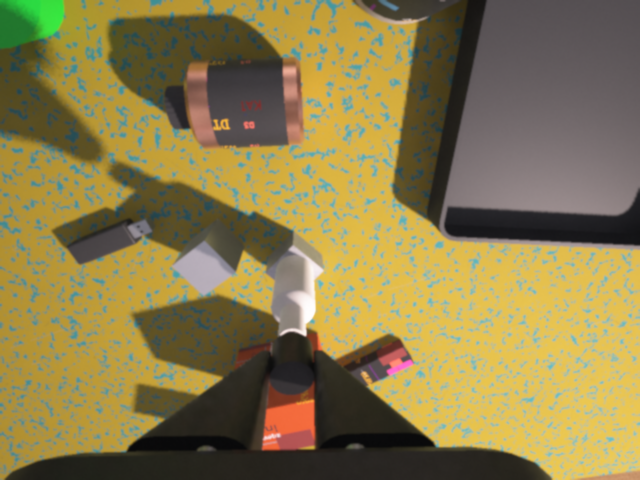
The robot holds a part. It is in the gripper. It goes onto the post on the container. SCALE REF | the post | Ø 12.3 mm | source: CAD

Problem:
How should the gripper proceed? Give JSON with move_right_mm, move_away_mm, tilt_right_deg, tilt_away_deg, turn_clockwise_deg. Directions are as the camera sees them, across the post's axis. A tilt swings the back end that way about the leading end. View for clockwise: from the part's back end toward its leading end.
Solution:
{"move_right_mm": -0.3, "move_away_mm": 5.1, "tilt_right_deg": -1, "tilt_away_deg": -1, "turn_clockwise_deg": 0}
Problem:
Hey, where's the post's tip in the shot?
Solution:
(291, 340)
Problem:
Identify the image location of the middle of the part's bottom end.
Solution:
(292, 347)
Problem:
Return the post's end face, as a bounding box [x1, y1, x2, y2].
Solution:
[277, 328, 305, 351]
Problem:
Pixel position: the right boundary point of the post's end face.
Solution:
(305, 340)
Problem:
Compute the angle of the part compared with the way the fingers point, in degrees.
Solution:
3°
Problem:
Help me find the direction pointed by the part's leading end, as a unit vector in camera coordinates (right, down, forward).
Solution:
[-0.06, -0.41, 0.91]
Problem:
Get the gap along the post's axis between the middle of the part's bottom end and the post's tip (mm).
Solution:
11.2 mm
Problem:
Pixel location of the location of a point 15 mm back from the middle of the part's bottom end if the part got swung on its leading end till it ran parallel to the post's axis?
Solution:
(291, 375)
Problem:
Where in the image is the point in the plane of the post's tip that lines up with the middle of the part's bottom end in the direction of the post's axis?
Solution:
(292, 330)
